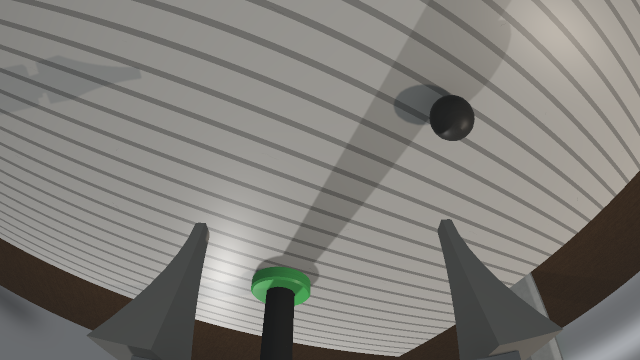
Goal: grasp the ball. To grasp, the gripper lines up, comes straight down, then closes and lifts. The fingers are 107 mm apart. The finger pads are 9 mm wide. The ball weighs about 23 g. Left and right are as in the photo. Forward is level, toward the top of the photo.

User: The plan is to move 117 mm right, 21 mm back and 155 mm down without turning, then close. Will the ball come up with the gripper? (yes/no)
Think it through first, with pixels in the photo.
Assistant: Open fingertips: (394, 107) and (500, 112)
Their height above the table: 14 mm
Way in: clear.
The fingers overlap it by 28 mm from their tips.
Width at the pads: 41 mm
Once gripped, the pads press on it head-on.
Weight: about 23 g
Center of mass: (451, 118), 5 mm horizontally from the middle of where it's gripped
The pads can hold that.
Answer: yes
